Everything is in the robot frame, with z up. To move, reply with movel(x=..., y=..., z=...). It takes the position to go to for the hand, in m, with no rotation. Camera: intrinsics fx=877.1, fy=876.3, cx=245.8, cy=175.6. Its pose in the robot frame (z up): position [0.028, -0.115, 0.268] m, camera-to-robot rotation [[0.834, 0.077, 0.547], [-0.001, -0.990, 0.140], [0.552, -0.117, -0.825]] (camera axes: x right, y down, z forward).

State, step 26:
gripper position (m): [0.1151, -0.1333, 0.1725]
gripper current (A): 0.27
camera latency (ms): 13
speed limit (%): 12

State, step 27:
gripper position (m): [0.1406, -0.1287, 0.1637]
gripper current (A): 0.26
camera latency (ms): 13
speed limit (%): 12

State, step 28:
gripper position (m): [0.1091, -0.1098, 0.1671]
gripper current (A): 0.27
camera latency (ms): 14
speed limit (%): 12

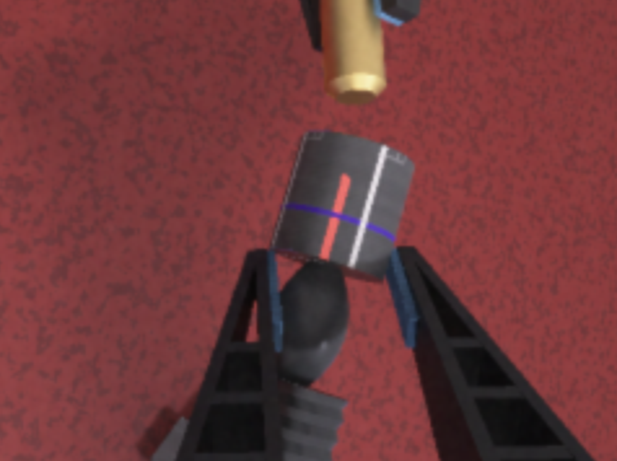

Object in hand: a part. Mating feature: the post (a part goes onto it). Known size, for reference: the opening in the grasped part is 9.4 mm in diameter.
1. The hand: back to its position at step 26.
movel(x=0.1151, y=-0.1333, z=0.1725)
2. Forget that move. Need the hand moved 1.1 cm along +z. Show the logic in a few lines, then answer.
Now at [0.1091, -0.1098, 0.1671]
Move by [0.0000, 0.0000, 0.0110]
x: 0.1091 + 0.0000 = 0.1091
y: -0.1098 + 0.0000 = -0.1098
z: 0.1671 + 0.0110 = 0.1781
Answer: movel(x=0.1091, y=-0.1098, z=0.1781)
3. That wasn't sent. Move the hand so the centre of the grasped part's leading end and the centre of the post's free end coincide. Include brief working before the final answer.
Now at [0.1091, -0.1098, 0.1671]
Move by [-0.0038, 0.0067, 0.0041]
x: 0.1091 - 0.0038 = 0.1053
y: -0.1098 + 0.0067 = -0.1031
z: 0.1671 + 0.0041 = 0.1712
Answer: movel(x=0.1053, y=-0.1031, z=0.1712)
